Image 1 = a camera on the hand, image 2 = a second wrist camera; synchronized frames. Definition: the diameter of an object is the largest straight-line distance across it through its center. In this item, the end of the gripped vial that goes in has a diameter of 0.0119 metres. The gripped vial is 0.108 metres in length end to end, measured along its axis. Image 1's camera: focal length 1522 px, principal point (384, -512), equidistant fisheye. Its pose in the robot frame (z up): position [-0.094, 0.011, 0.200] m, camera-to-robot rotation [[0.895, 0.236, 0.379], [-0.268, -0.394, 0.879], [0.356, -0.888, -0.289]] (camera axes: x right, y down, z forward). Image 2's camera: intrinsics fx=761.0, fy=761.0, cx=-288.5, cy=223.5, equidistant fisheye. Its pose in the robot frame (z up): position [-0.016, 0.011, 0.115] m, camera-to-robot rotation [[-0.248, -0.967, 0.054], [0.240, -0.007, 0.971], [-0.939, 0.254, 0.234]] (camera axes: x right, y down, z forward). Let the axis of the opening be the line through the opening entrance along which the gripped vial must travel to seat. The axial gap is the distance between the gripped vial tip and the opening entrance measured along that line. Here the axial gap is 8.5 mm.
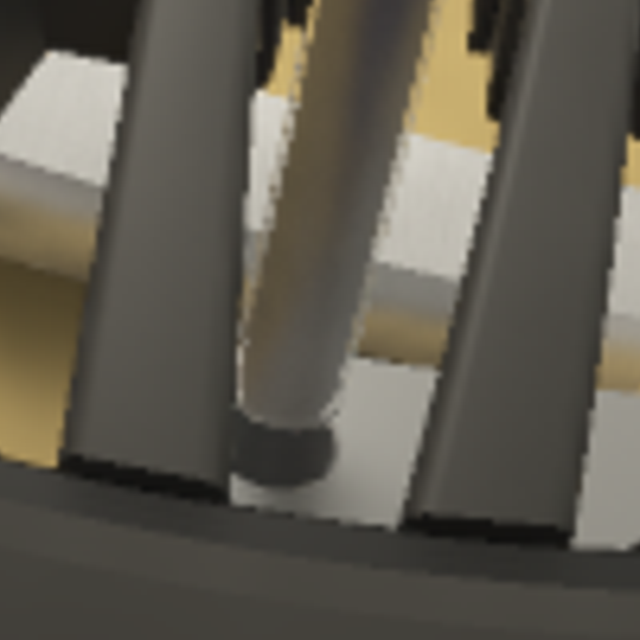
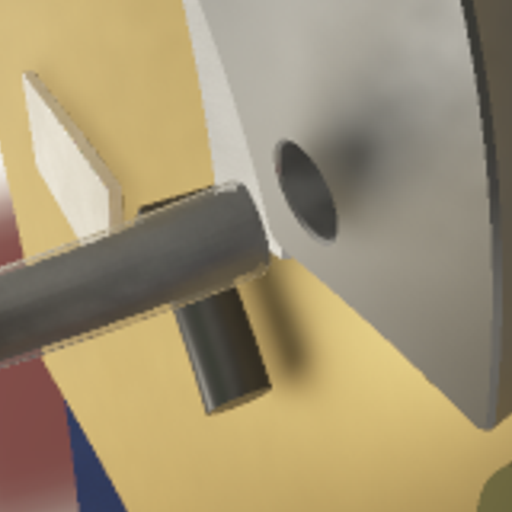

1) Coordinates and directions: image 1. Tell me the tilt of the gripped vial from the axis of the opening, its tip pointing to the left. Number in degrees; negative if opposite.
+2
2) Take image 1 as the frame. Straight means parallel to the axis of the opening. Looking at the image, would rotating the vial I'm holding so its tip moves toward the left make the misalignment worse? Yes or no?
Yes
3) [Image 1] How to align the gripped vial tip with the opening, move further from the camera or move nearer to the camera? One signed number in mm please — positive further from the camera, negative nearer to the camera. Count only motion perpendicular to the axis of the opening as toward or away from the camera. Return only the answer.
+0.5
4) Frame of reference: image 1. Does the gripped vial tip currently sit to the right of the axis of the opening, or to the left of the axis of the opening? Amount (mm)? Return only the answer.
0.1 mm right
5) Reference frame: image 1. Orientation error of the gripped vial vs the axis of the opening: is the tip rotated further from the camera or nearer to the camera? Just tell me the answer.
nearer
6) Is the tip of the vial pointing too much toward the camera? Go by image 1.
Yes
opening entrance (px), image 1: (275, 439)
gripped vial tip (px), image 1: (284, 397)
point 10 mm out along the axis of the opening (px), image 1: (285, 384)
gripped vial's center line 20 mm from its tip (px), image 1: (318, 252)
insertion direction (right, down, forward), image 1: [-0.14, 0.95, 0.29]
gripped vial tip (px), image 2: (253, 224)
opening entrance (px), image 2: (305, 192)
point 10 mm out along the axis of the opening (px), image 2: (242, 229)
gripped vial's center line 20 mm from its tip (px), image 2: (106, 281)
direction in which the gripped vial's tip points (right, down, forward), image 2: [0.83, -0.34, -0.44]
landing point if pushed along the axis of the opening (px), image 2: (306, 193)
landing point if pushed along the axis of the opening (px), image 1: (276, 442)
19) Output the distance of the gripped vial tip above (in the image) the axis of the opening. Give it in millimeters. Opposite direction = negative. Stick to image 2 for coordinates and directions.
-0.2
